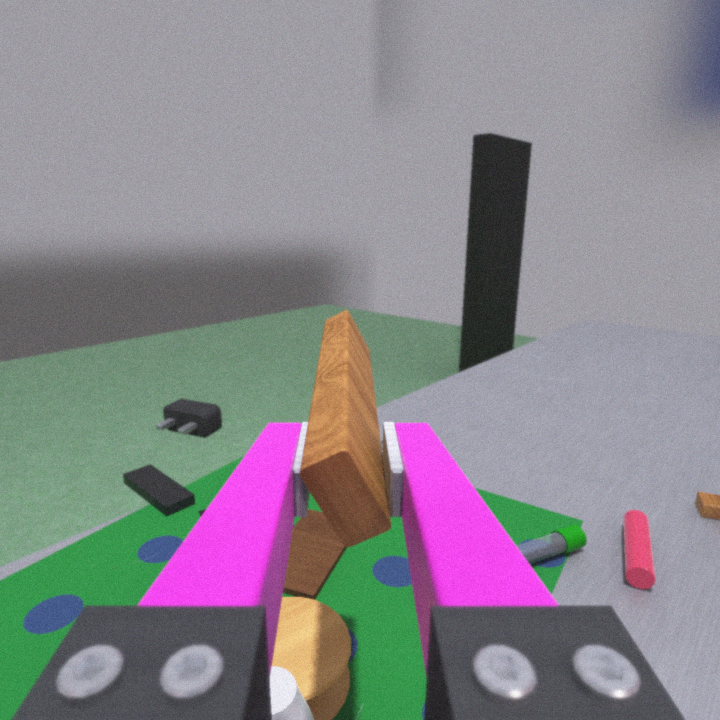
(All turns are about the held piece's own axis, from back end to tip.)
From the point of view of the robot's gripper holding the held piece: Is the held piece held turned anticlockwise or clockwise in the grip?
Anticlockwise
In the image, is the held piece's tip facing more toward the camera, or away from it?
Away
